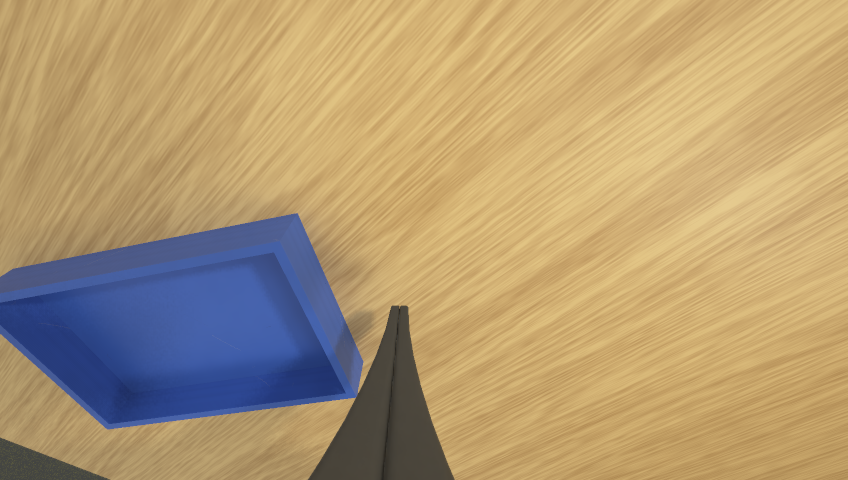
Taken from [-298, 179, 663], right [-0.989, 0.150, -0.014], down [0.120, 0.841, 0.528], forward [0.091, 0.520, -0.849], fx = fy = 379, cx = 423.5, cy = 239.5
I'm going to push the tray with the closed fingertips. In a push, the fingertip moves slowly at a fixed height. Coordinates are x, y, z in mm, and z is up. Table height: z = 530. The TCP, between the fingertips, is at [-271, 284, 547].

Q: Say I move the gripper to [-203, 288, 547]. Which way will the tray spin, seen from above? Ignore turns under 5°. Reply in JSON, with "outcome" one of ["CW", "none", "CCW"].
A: {"outcome": "none"}

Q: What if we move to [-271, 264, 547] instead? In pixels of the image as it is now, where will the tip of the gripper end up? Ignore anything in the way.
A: [391, 276]
